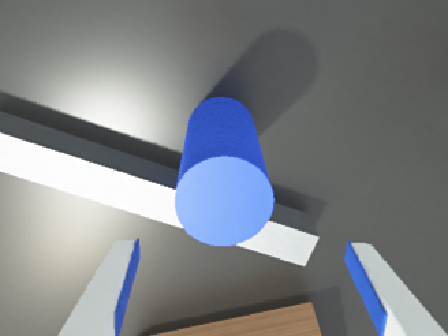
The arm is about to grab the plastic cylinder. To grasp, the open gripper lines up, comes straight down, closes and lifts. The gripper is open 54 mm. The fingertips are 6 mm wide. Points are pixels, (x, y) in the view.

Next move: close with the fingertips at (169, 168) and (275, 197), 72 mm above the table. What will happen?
It's held firmly, and lifts cleanly.
